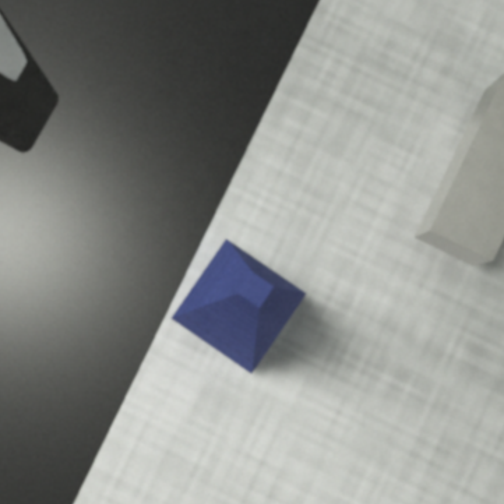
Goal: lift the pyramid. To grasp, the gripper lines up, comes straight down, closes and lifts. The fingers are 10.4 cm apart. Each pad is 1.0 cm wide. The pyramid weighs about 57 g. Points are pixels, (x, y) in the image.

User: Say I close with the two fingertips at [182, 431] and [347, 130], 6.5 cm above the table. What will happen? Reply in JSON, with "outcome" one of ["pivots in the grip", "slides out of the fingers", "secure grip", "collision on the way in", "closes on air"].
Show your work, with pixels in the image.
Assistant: Way in: clear.
The fingers overlap it by 2.9 cm from their tips.
Width at the pads: 1.8 cm
Once gripped, the pads press on it about 10° from head-on.
Weight: about 57 g
Center of mass: [242, 302], 0.2 cm horizontally from the middle of where it's gripped
The pads can hold that.
Answer: {"outcome": "secure grip"}
